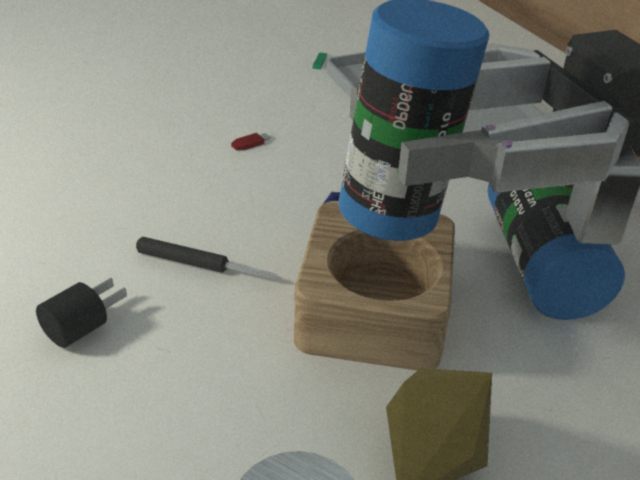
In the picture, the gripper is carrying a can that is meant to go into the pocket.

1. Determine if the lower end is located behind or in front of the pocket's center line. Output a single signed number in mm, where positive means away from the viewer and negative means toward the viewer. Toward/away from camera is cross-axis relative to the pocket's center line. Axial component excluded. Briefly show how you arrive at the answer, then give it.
Lower end at [387, 212], pocket at [384, 261]
Gap along the axis ≈ 32.2 mm
Pushed straight in, it lands at [382, 258]
Its miss has a component of 3.5 px away from the viewer
Scale that way ≈ 1.1 px/mm
Offset = 3.5 / 1.1 = 3.2 mm
So: +3.2
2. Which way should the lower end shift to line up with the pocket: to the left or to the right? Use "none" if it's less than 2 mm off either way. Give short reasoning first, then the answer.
Lower end at [387, 212], pocket at [384, 261]
Gap along the axis ≈ 32.2 mm
Pushed straight in, it lands at [382, 258]
Its miss has a component of 2.3 px to the left
Scale that way ≈ 1.76 px/mm
Offset = 2.3 / 1.76 = 1.3 mm
So: none
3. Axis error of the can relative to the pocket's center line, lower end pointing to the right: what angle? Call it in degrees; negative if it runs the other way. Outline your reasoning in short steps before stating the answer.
Lower end at [387, 212]
50 mm back along its center line: [406, 132]
If it were straight, that would be at [396, 132]
The difference has a component of 9.8 px to the right
At about 1.98 px/mm, that's 9.8 / 1.98 = 4.9 mm
Its back end leans asin(4.9 / 50) = 6° that way, so its lower end points to the left
So: -6
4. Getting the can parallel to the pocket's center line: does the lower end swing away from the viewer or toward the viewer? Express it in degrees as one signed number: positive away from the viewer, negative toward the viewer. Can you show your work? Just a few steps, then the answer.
Lower end at [387, 212]
50 mm back along its center line: [406, 132]
If it were straight, that would be at [396, 132]
The difference has a component of 1.1 px away from the viewer
At about 0.98 px/mm, that's 1.1 / 0.98 = 1.1 mm
Its back end leans asin(1.1 / 50) = 1° that way, so its lower end points toward the viewer
So: +1
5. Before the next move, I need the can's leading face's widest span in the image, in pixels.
93
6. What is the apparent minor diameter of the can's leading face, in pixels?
52
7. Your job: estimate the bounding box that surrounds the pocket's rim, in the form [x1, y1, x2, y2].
[330, 229, 438, 298]
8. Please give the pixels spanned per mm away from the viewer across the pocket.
1.1
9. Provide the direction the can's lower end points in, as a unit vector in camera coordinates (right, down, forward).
[-0.13, 0.79, 0.60]
